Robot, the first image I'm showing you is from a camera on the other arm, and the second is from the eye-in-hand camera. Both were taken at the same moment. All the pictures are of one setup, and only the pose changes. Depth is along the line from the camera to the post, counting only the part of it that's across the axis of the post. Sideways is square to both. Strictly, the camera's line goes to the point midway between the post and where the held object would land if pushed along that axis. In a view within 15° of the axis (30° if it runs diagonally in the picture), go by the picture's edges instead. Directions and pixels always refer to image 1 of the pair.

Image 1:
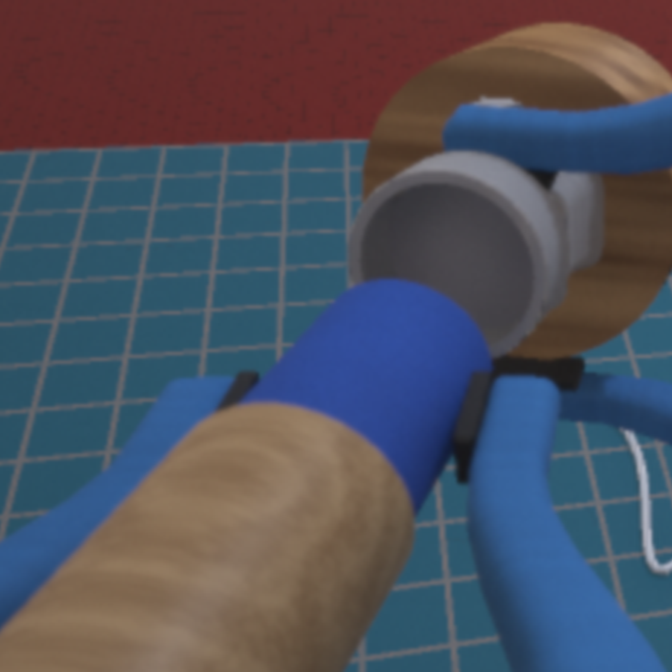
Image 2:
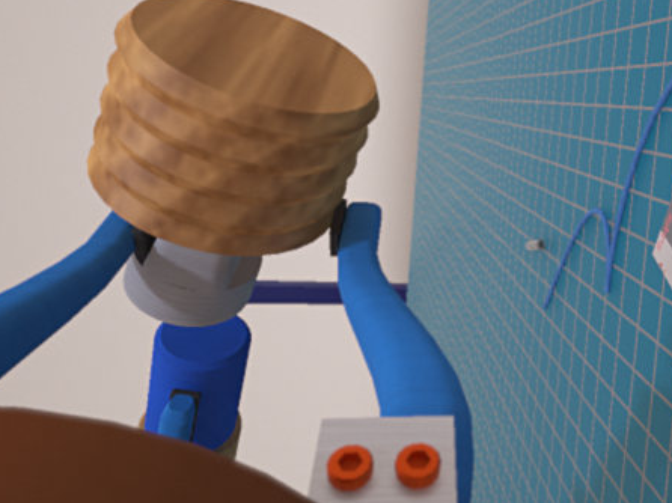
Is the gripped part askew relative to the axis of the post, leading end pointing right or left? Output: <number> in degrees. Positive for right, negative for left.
-5
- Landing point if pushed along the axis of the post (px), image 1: (407, 319)

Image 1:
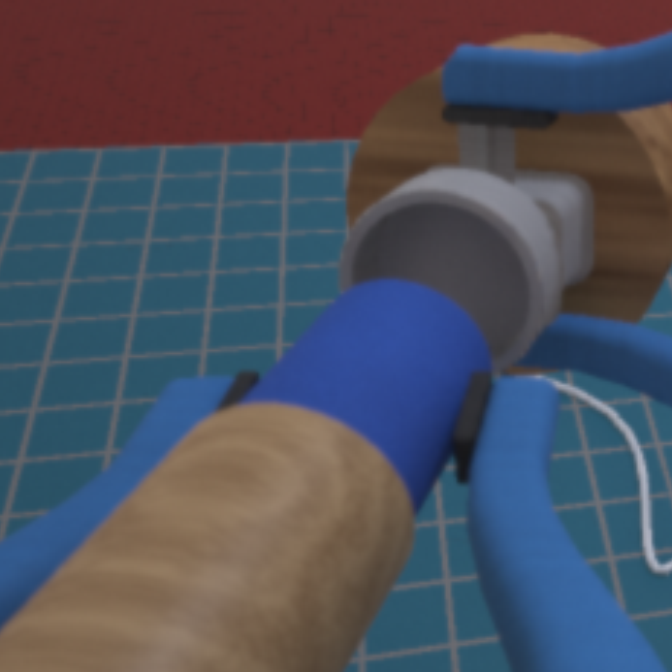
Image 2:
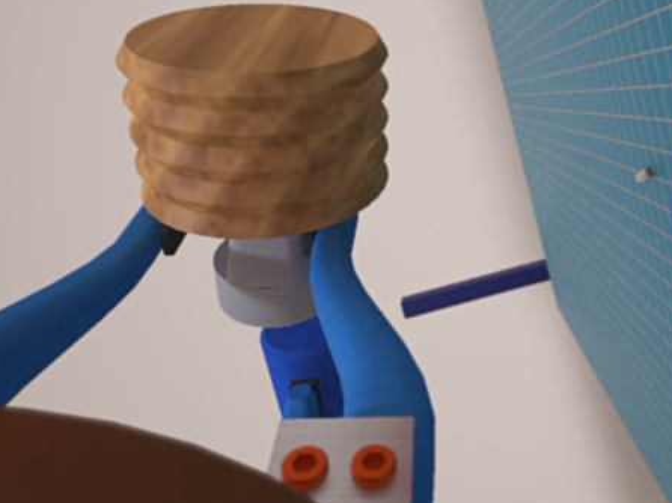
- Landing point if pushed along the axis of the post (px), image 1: (409, 329)

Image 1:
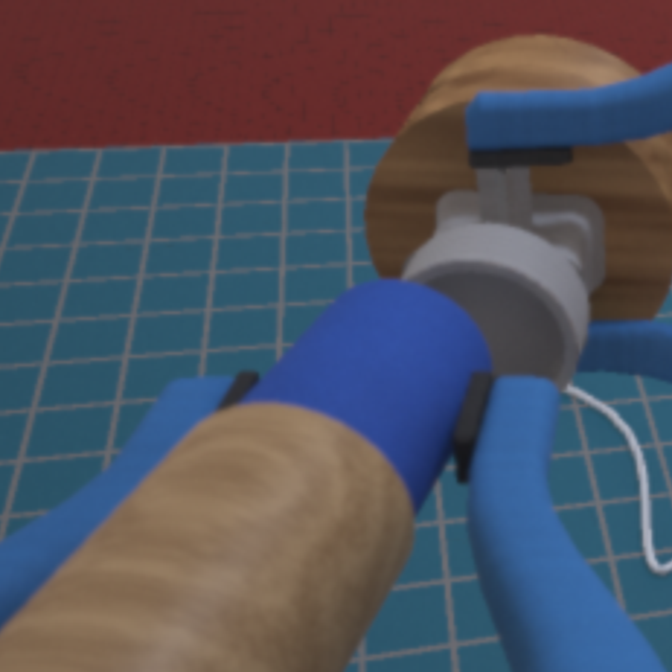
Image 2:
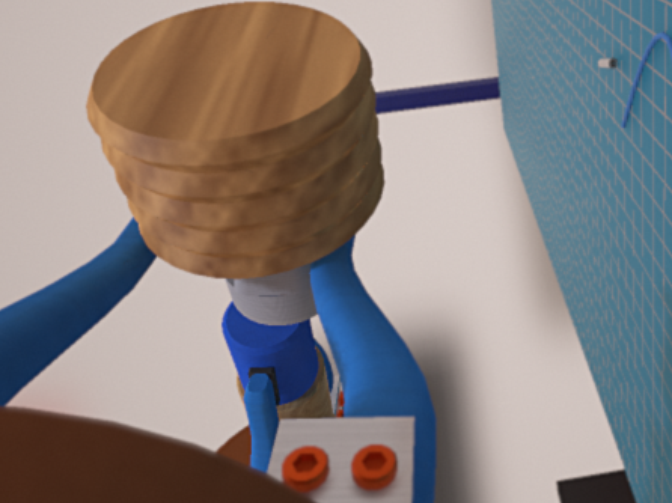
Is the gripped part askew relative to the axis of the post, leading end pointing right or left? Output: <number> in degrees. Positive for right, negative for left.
6
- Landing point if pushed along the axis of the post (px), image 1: (432, 418)
